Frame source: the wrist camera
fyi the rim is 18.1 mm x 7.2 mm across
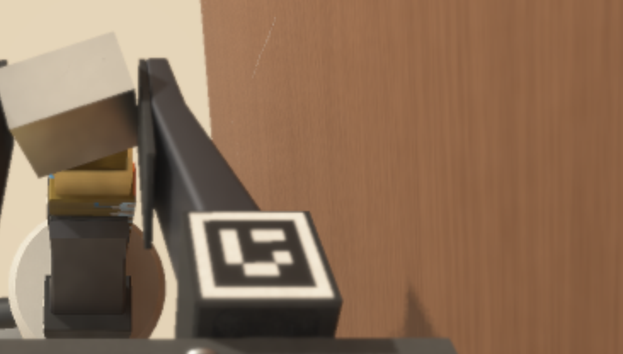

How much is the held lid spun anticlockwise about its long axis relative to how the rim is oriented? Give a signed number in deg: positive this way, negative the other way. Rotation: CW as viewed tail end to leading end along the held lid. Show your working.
Across its leading end, its midline runs from (31, 153) to (134, 119)
Matched to the rim, that would run from (29, 138) to (136, 134)
So it's rolled about 17° anticlockwise
Final answer: 17

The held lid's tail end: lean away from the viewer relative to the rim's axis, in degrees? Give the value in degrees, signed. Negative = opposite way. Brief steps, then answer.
Leading end at (82, 136)
20 mm back along its center line: (69, 99)
If it were straight, that would be at (82, 93)
The difference has a component of 5.9 px toward the viewer
At about 4.64 px/mm, that's 5.9 / 4.64 = 1.3 mm
Its tail end leans asin(1.3 / 20) = 4° that way, so its leading end points away from the viewer
Final answer: -4

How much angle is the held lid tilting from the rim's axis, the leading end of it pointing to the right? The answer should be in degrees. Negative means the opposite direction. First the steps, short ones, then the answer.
Leading end at (82, 136)
20 mm back along its center line: (69, 99)
If it were straight, that would be at (82, 93)
The difference has a component of 12.9 px to the left
At about 5.24 px/mm, that's 12.9 / 5.24 = 2.5 mm
Its tail end leans asin(2.5 / 20) = 7° that way, so its leading end points to the right
Final answer: 7

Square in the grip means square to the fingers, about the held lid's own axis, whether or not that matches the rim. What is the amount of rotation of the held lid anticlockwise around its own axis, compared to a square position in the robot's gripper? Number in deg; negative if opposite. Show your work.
Across its leading end, its midline runs from (31, 153) to (134, 119)
Square in the fingers, that would run from (29, 138) to (136, 134)
So it's rolled about 17° anticlockwise
Final answer: 17

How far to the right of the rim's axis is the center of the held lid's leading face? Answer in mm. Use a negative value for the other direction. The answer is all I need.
-2.4

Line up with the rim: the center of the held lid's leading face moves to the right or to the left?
right

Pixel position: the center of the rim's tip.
(93, 158)

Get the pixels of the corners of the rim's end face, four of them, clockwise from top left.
(54, 143), (132, 144), (133, 172), (53, 172)

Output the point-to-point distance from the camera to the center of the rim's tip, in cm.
16.9 cm

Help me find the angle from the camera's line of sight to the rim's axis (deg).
23°

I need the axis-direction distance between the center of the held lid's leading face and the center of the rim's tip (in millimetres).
11.9 mm

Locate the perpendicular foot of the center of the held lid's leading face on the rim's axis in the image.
(94, 136)
